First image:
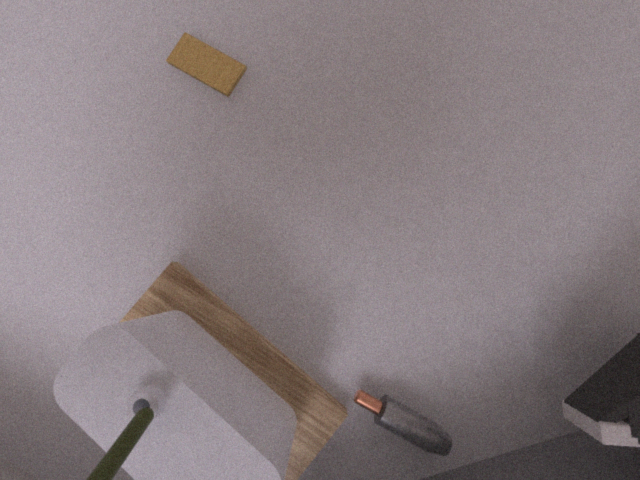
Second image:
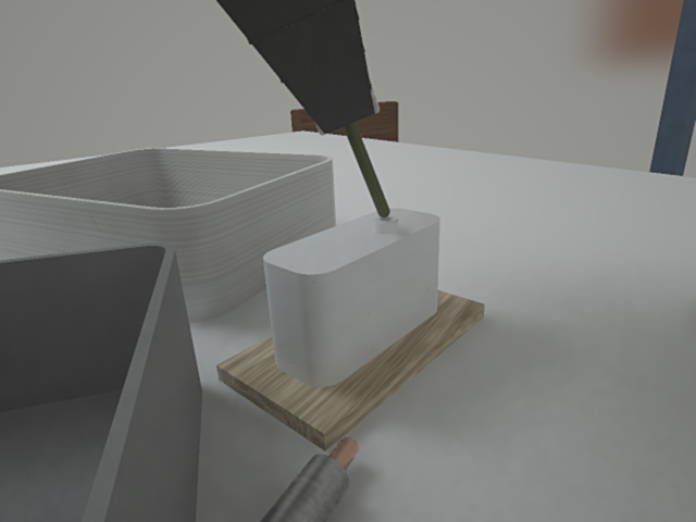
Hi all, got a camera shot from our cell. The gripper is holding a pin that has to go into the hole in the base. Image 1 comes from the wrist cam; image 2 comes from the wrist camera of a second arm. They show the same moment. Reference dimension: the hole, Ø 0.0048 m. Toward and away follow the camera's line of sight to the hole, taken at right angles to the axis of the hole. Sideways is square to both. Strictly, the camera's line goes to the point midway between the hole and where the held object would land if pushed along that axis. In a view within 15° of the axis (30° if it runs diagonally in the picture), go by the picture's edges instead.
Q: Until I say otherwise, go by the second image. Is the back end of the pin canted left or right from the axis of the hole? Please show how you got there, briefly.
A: Tip at (386, 217)
30 mm back along its center line: (353, 134)
If it were straight, that would be at (384, 127)
The difference has a component of 31.9 px left
At about 3.11 px/mm, that's 31.9 / 3.11 = 10.3 mm
Its back end leans asin(10.3 / 30) = 20° that way, so its tip points right
Answer: Left

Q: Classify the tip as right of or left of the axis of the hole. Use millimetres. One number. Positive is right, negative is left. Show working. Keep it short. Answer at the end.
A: Tip at (386, 217), hole at (385, 218)
Gap along the axis ≈ 1.5 mm
Pushed straight in, it lands at (386, 221)
Its miss has a component of 0.3 px right
Scale that way ≈ 2.87 px/mm
Offset = 0.3 / 2.87 = 0.1 mm
Answer: +0.1

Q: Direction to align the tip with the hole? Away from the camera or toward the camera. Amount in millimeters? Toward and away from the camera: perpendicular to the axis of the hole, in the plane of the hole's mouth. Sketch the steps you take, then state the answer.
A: The second image: tip at (386, 217), hole at (385, 218)
The first image: tip at (149, 410), hole at (141, 407)
Let g be the gap along the axis, d the offset away from the second image's camera, and s the offset to the right in the second image
s ≈ 0.1 mm
In the second image it looks 0.6 mm out along the axis: 0.96 g + 0.29 d = 0.6
In the first image it looks 1.7 mm across the axis (down is positive): -0.6 d - 0.8 s = 1.7
Solving: g = 1.5 mm, d = -3.0 mm
Answer: Away, 3.0 mm

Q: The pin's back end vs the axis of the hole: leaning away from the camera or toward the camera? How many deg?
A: Toward, 1 degree
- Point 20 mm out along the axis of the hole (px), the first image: (83, 448)
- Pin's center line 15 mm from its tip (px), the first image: (111, 462)
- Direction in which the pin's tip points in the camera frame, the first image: [0.02, -0.25, 0.97]
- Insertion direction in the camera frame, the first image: [0.03, 0.10, 0.99]
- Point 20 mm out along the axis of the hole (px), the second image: (385, 161)
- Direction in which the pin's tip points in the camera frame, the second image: [0.38, 0.86, 0.34]
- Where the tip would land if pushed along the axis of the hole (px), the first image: (152, 407)

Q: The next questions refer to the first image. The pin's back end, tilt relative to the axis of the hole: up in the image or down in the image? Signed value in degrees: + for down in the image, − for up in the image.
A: +16

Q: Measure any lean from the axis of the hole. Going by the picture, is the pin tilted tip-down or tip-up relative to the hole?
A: tip-up
